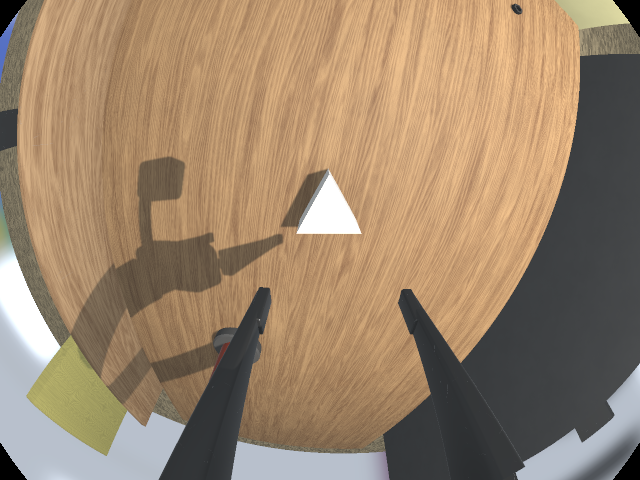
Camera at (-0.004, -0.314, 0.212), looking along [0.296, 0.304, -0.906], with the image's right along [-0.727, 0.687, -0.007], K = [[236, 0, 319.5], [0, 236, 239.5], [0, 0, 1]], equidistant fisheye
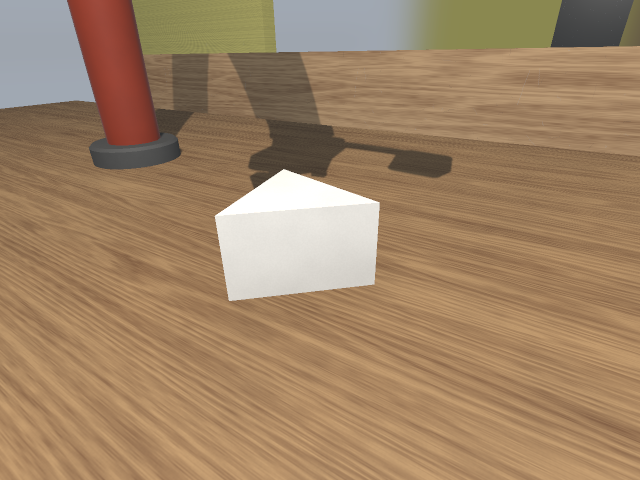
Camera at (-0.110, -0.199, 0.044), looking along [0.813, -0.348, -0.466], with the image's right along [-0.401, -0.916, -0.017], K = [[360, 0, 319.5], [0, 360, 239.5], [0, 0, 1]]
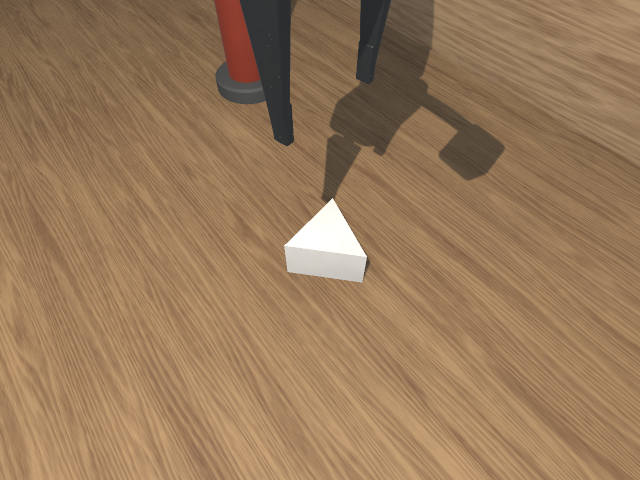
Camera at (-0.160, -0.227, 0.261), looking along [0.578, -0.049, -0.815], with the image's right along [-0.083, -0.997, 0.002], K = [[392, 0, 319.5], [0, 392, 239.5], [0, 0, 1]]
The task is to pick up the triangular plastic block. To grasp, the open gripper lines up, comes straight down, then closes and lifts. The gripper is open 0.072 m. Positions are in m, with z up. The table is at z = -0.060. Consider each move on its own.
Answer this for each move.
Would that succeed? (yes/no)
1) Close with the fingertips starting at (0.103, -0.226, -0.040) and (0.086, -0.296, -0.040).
no
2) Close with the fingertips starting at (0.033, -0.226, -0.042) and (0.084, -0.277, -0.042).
no
